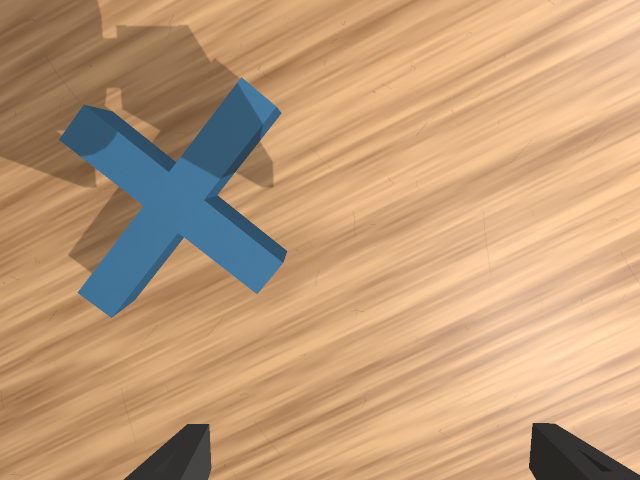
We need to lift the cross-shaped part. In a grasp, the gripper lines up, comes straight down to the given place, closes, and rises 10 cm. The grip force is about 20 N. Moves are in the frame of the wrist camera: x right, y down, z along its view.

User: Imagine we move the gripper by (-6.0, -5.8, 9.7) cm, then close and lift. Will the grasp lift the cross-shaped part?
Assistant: Yes
